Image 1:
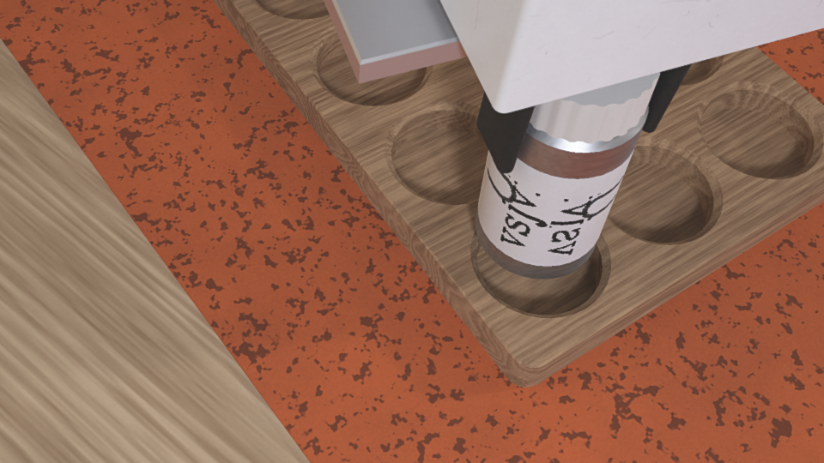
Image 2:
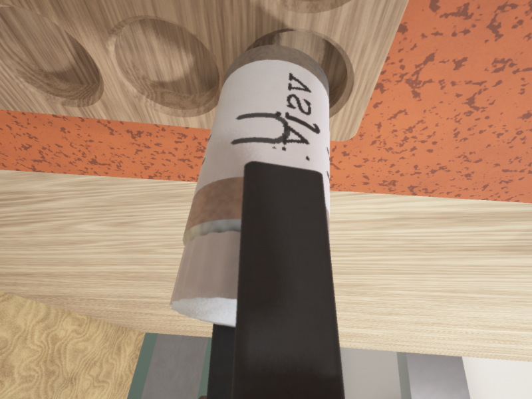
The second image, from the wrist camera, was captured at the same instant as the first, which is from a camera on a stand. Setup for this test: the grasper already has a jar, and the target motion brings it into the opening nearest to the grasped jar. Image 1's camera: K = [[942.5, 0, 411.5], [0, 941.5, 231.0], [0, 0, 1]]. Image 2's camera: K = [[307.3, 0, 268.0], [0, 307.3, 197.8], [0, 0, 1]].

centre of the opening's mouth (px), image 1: (540, 255)
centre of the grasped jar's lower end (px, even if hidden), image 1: (534, 230)
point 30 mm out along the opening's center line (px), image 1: (561, 191)
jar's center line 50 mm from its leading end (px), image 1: (570, 110)
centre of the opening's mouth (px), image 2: (293, 85)
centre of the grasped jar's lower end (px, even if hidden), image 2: (276, 89)
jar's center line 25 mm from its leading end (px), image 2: (268, 149)
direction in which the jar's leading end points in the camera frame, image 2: [0.10, -0.85, 0.52]
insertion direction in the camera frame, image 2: [0.10, -0.85, 0.52]
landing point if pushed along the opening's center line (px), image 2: (277, 80)
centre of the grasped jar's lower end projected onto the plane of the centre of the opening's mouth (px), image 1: (532, 239)

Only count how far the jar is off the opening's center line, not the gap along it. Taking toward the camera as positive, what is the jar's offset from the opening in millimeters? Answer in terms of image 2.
1.3 mm

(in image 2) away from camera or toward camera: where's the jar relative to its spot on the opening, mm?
toward camera, 1.3 mm

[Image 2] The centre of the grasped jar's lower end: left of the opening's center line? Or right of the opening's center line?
left
